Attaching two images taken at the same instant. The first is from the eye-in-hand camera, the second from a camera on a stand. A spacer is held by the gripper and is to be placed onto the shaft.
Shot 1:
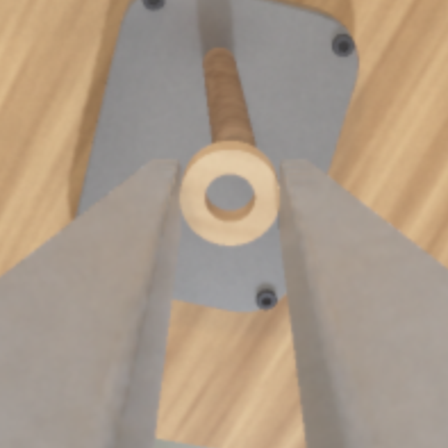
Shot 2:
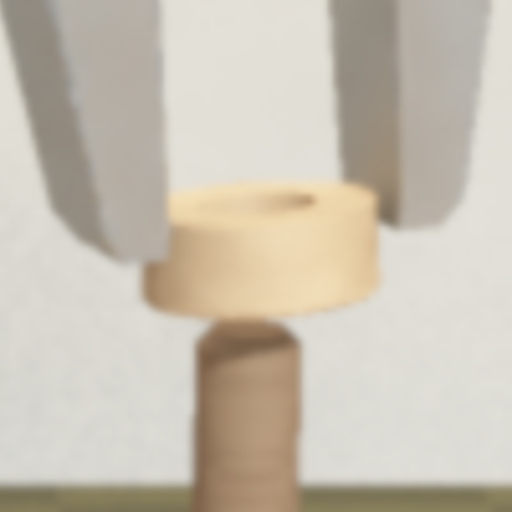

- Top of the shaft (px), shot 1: [234, 149]
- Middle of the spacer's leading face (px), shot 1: [230, 187]
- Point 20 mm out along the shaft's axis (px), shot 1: [243, 196]
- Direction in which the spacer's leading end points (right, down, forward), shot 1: [-0.02, -0.16, 0.99]
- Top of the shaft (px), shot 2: [249, 327]
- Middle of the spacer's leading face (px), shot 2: [261, 295]
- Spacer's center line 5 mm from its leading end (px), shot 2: [257, 218]
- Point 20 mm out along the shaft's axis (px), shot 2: [257, 27]
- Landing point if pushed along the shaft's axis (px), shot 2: [260, 349]
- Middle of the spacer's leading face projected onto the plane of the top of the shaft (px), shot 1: [228, 179]
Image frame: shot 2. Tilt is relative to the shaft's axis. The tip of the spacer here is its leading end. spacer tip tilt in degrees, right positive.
5
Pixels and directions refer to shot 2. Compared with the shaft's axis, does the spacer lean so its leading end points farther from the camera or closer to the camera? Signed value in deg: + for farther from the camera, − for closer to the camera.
-4
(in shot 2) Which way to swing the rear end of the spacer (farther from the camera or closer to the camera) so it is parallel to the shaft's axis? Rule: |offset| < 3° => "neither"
Closer
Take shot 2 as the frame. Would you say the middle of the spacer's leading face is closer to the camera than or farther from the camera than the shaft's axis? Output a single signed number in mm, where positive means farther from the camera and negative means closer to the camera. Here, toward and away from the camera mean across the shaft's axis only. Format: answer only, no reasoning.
-5
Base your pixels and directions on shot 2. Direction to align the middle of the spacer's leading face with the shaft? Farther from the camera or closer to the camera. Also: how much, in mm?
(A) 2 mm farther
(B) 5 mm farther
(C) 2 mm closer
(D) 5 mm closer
B
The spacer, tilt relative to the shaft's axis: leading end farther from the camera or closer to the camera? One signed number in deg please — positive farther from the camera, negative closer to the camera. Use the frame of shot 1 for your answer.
+6
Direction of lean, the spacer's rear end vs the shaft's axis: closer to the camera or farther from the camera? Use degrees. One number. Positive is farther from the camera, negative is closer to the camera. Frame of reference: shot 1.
-6
